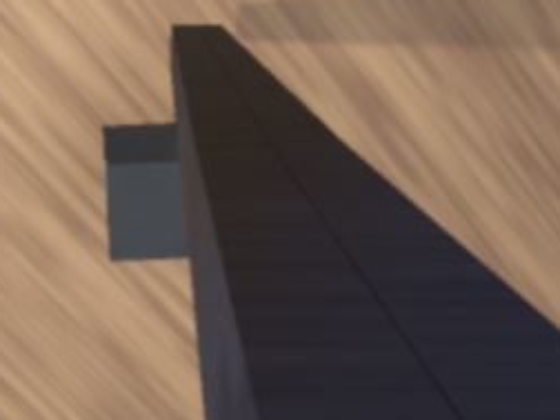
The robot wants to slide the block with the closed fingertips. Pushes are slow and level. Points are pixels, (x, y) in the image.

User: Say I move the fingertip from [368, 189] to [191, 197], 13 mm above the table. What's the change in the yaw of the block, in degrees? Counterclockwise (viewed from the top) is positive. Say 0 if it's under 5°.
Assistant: 0
